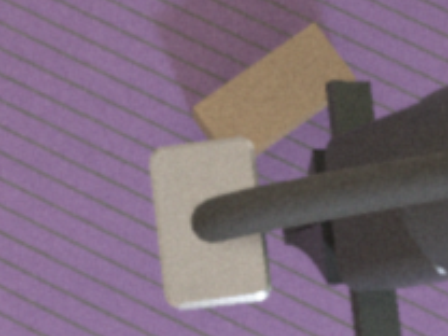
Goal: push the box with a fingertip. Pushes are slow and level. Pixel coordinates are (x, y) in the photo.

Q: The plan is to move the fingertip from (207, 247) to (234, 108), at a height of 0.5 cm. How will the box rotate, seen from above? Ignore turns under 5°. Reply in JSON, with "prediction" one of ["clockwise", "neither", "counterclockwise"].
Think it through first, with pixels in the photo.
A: In the photo, it goes mostly up.
The center of mass is at (272, 98). Projected to the push's height, it's at (271, 102).
The push's line passes left of the center of mass.
Pushing up, left of the center of mass, turns it clockwise.
Answer: {"prediction": "clockwise"}
